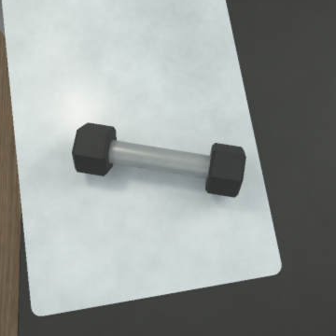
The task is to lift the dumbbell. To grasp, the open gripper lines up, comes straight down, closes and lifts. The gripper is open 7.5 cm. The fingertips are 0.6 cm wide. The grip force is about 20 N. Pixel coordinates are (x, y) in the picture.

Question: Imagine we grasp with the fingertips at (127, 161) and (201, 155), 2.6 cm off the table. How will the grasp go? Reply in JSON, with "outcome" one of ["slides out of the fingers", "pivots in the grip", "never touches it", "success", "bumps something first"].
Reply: {"outcome": "bumps something first"}
